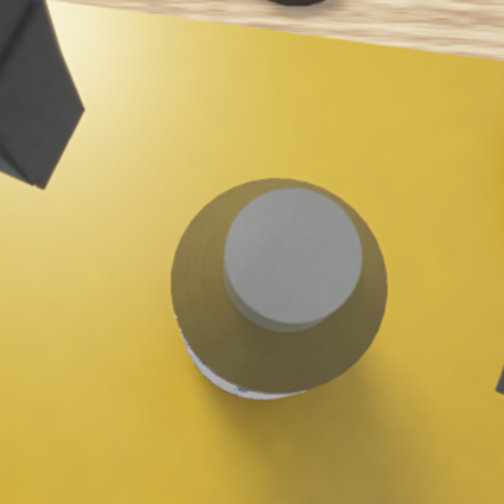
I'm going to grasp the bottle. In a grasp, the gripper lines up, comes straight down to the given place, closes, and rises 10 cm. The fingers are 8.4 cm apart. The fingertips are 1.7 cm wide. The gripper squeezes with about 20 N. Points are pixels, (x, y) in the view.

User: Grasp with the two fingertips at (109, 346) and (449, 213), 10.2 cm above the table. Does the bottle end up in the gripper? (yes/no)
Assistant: yes
